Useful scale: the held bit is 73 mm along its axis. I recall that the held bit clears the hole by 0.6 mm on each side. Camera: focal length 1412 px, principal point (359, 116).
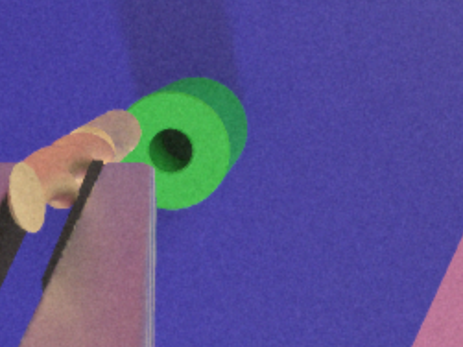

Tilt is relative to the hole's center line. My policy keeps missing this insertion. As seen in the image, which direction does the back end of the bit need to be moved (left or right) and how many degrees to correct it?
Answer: Left, 4 degrees

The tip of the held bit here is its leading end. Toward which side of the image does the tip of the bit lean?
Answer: Left

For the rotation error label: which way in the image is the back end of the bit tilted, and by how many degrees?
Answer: Right, 4°

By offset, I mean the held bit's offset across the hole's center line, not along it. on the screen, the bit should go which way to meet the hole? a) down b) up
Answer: a

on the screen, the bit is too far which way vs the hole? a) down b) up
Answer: b

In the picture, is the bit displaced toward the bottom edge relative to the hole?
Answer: No

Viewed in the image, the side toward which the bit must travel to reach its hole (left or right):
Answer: Right
